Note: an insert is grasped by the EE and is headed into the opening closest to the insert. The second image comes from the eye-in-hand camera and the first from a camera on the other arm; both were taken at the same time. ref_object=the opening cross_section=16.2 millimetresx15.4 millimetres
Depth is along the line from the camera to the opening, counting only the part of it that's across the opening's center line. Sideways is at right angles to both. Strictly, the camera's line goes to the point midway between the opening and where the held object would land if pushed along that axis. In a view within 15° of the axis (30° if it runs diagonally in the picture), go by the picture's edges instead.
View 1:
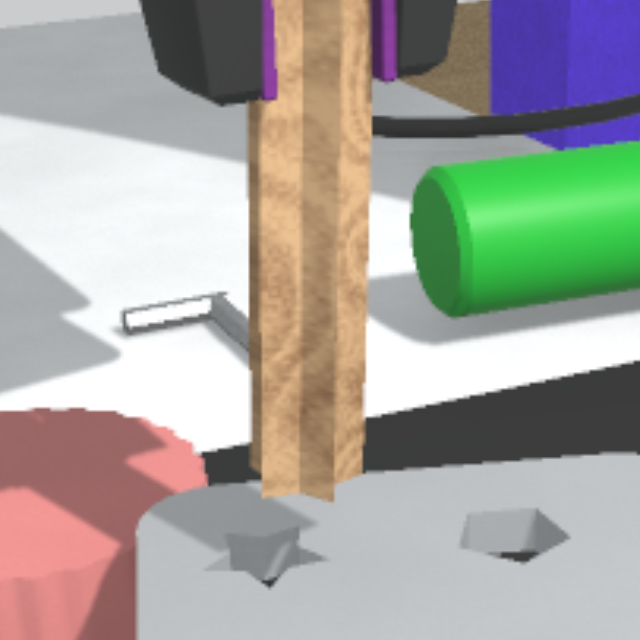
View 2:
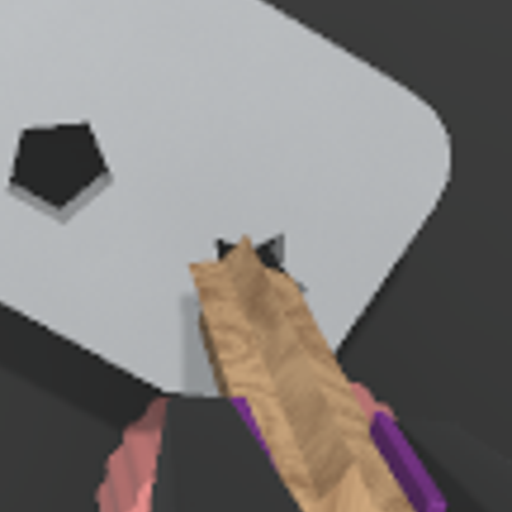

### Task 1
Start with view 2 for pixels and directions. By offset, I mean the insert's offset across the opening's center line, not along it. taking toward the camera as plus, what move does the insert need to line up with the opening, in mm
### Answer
-5.0 mm

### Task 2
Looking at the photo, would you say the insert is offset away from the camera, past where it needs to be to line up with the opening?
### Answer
No

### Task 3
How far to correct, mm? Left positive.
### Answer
-2.2 mm

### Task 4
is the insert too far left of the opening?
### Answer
yes

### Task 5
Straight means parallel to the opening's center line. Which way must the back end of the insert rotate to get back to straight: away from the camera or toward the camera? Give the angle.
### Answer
Away from the camera, 2.3°

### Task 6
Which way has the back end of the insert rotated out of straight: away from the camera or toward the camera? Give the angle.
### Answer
Toward the camera, 2.3°

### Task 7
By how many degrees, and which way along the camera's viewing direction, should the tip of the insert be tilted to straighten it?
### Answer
2.3° toward the camera

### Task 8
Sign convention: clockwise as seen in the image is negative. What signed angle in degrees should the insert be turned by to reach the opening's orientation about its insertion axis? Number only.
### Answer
-23.2

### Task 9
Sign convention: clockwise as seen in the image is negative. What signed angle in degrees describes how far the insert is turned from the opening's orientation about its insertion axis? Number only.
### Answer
23.2

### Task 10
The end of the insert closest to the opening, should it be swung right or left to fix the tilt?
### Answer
It should be swung left.

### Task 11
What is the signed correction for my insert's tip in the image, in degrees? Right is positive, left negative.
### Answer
-1.8°

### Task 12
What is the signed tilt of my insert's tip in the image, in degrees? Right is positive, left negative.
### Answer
1.8°
